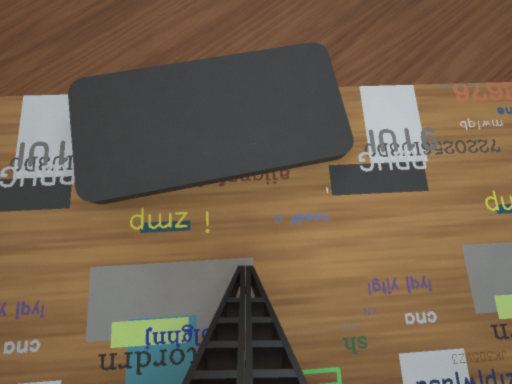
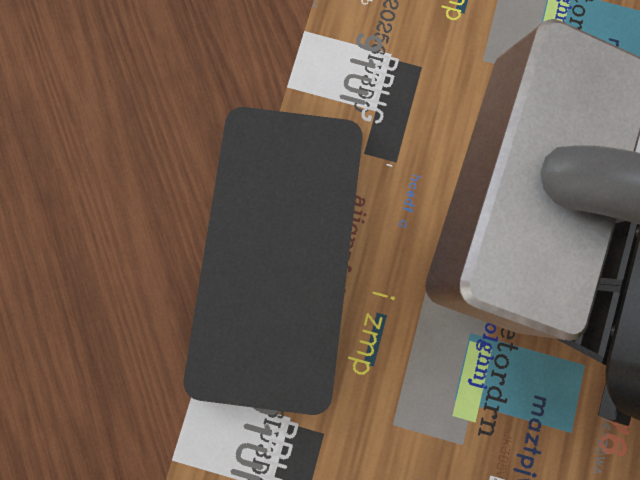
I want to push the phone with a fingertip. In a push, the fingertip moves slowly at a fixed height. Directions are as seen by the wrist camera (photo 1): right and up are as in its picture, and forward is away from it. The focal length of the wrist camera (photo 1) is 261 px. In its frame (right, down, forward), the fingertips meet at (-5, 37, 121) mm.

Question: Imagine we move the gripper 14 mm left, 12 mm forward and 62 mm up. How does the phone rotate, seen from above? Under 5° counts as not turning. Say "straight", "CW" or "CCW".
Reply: straight
